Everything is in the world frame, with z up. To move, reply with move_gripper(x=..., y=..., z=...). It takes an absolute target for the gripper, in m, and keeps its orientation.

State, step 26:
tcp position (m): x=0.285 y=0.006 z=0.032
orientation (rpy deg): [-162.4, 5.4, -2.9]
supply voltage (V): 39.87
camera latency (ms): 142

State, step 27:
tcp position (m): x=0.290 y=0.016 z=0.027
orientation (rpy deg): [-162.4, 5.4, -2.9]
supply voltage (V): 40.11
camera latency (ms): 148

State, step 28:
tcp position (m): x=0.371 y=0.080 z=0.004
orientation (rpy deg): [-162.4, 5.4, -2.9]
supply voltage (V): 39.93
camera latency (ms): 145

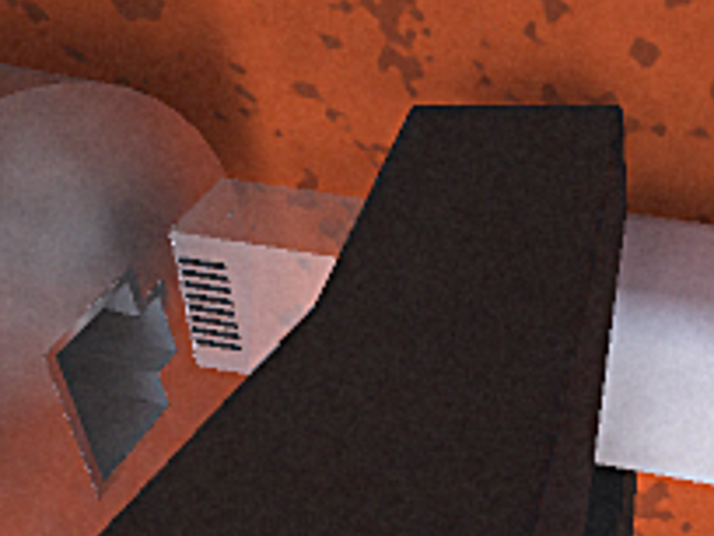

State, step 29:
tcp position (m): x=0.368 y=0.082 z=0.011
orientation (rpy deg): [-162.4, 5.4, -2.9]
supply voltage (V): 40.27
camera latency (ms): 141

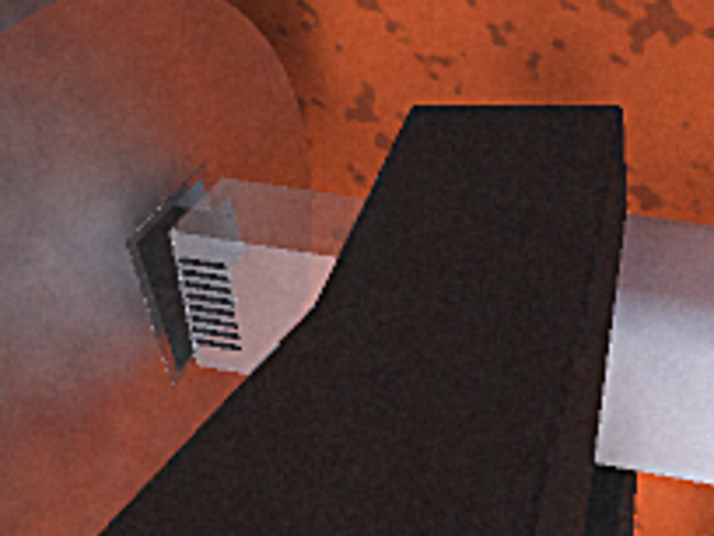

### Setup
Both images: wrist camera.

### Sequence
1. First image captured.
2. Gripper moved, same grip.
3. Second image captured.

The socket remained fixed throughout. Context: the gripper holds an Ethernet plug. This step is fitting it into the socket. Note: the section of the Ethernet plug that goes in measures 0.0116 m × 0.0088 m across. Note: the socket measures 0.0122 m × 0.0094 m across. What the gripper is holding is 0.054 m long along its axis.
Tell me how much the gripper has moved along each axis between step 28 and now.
x=-0.003 y=0.002 z=0.007
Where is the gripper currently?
x=0.368 y=0.082 z=0.011
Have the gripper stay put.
move_gripper(x=0.368, y=0.082, z=0.011)
